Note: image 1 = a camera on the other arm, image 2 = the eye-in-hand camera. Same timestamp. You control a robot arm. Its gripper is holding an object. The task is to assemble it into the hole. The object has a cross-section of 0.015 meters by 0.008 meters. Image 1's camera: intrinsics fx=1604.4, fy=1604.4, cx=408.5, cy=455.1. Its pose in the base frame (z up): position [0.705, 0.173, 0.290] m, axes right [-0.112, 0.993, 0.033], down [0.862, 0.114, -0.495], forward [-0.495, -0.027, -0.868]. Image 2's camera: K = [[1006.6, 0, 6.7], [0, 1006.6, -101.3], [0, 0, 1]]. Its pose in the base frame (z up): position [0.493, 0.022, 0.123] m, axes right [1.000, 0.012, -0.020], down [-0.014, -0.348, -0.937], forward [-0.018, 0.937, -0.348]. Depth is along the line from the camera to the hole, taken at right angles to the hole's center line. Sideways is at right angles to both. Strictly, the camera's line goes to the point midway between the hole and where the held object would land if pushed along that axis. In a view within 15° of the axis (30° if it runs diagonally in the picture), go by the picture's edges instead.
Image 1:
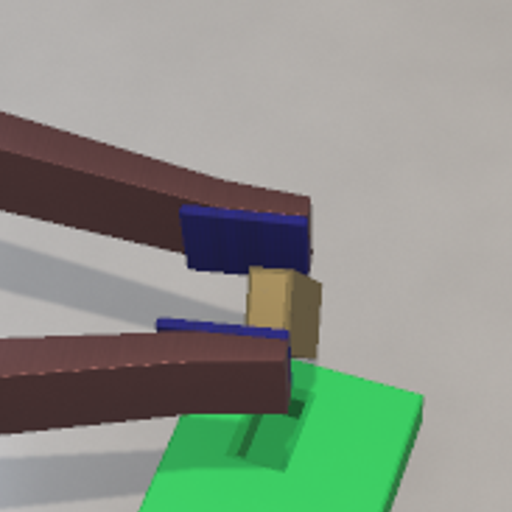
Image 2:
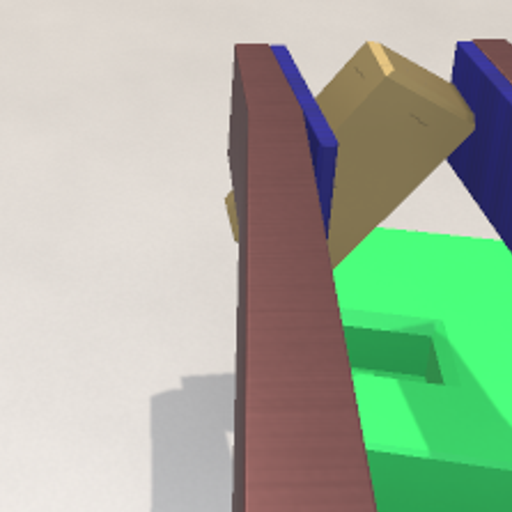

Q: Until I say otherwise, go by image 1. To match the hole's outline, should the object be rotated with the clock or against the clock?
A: with
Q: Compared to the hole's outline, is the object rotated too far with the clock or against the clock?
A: against
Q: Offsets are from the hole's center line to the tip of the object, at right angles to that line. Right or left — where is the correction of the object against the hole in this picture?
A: Left
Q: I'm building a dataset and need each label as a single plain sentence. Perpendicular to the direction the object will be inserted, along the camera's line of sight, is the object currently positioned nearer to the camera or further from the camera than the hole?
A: It is positioned further from the camera.
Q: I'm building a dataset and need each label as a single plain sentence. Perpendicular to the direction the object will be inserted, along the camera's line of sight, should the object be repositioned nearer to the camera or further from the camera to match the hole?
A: It should be repositioned nearer to the camera.
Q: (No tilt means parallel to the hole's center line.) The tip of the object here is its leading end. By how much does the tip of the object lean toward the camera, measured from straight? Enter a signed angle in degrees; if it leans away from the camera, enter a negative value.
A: -31°
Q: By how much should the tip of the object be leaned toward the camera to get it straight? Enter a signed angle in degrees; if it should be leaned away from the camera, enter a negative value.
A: 31°
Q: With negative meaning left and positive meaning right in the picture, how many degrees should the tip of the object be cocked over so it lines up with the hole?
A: -11°
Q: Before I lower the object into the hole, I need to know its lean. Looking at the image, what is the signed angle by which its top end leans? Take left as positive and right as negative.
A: 11°
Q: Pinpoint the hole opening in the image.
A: (271, 424)
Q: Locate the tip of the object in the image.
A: (300, 320)
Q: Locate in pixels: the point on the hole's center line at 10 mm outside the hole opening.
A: (269, 398)
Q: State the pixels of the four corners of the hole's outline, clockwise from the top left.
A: (263, 385), (305, 397), (279, 463), (235, 451)
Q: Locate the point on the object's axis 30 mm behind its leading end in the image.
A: (271, 311)
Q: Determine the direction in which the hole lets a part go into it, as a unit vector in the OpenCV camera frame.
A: [-0.03, 0.49, 0.87]
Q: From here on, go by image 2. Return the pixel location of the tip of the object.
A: (268, 244)
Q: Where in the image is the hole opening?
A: (379, 343)
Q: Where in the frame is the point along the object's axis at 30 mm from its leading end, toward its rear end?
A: (406, 98)
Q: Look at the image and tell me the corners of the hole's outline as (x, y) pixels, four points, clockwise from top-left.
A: (318, 313), (433, 327), (446, 376), (324, 360)
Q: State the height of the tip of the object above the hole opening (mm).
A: 14 mm
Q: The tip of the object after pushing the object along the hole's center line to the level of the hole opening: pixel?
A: (261, 323)
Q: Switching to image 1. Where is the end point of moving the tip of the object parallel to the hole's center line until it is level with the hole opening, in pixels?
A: (302, 359)
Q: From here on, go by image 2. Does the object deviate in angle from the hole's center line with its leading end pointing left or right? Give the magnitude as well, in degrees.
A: Left, 32°
